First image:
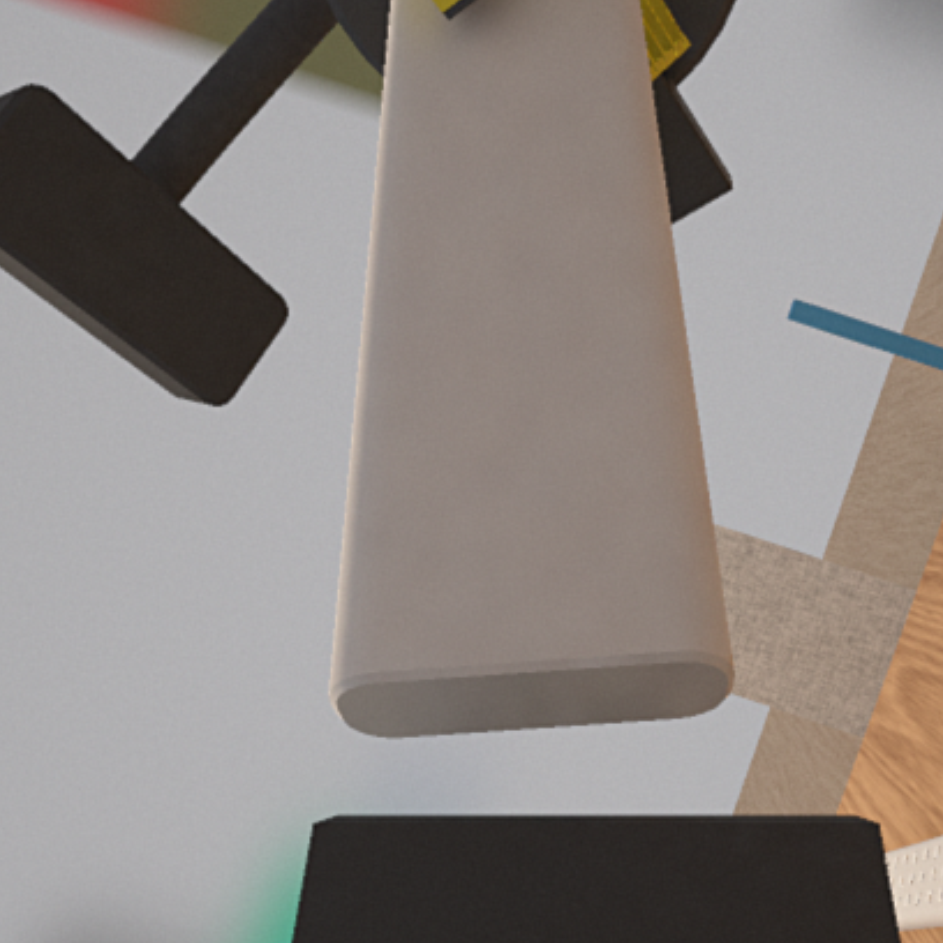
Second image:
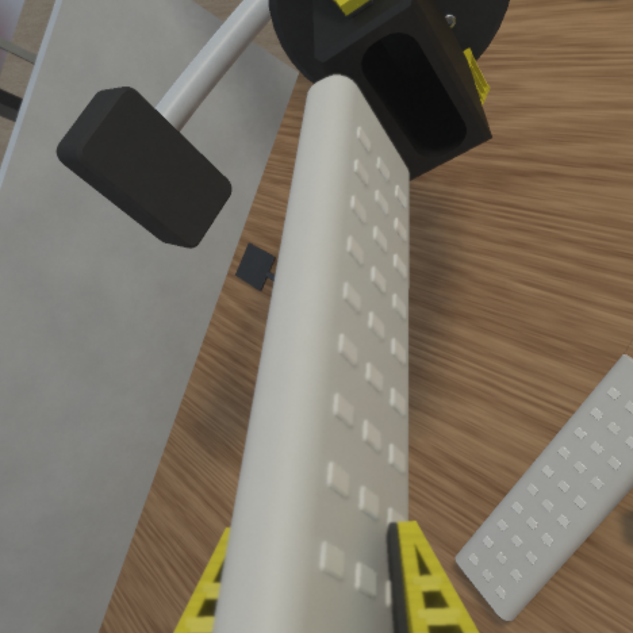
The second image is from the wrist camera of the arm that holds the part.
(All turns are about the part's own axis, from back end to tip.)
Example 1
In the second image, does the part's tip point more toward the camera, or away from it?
away
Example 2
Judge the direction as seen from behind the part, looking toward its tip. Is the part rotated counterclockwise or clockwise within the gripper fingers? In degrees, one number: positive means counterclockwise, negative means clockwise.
31
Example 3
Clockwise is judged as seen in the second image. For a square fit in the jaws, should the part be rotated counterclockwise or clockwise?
clockwise
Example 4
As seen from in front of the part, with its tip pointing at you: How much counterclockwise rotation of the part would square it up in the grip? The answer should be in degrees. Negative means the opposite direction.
31
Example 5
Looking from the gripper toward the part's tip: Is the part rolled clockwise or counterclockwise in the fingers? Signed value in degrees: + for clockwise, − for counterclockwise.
-31
